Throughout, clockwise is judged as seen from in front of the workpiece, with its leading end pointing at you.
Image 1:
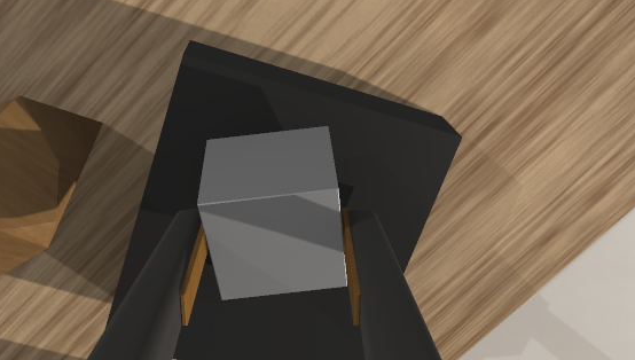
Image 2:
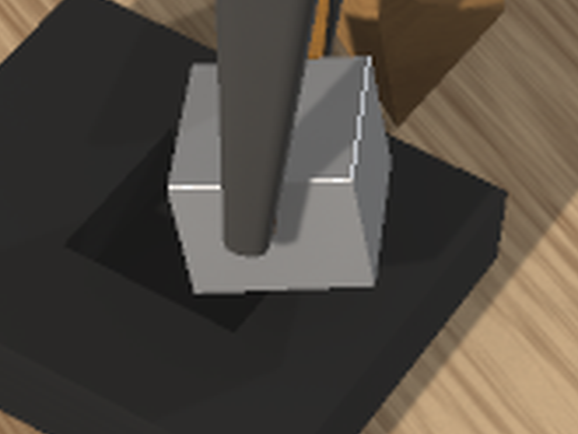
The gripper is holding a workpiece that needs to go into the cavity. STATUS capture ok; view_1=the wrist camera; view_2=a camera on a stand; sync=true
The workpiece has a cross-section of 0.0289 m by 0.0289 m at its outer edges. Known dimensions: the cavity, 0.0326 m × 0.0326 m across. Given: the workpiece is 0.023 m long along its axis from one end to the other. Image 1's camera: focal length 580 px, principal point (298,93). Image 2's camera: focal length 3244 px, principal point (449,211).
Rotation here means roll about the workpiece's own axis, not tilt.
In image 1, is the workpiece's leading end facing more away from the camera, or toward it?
away
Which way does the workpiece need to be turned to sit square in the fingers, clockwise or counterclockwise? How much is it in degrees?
6° counterclockwise
